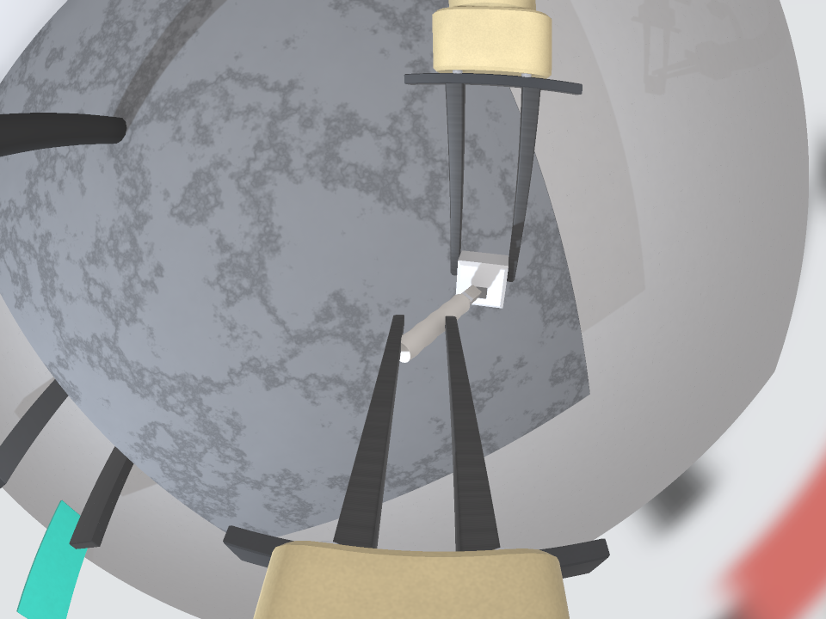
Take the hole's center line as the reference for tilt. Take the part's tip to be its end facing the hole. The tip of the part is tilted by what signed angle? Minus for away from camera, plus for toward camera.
+3°
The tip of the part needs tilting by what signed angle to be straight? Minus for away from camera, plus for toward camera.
-3°
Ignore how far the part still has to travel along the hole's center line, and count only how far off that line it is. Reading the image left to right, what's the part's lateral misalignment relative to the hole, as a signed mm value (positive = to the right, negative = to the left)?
-4.0 mm
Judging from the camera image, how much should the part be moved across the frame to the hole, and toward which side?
4.0 mm toward the right
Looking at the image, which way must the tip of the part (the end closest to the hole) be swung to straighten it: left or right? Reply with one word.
left
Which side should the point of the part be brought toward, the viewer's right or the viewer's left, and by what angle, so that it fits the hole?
The viewer's left, 21°
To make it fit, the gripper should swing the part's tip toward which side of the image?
Left
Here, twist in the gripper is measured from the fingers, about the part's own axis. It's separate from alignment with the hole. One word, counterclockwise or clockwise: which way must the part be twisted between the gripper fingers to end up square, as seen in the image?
counterclockwise
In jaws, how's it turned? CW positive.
+25°
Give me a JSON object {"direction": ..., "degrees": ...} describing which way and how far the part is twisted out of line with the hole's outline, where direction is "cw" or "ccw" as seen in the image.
{"direction": "cw", "degrees": 25}
